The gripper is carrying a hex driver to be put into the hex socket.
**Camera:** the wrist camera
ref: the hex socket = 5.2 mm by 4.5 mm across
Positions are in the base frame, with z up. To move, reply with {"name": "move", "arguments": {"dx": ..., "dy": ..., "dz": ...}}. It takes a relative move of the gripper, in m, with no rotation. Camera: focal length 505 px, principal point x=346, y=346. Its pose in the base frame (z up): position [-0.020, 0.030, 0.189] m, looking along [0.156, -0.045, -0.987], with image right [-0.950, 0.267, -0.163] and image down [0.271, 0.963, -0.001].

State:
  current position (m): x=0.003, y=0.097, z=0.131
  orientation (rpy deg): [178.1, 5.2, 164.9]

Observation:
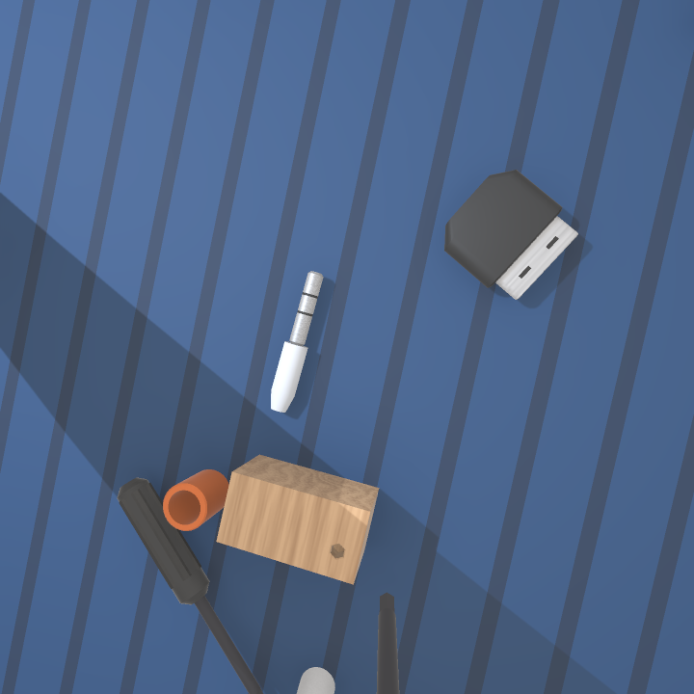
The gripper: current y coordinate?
0.097 m
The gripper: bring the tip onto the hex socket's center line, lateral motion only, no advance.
{"name": "move", "arguments": {"dx": 0.018, "dy": -0.009, "dz": 0.000}}
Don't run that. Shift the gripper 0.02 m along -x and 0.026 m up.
{"name": "move", "arguments": {"dx": -0.020, "dy": 0.000, "dz": 0.026}}
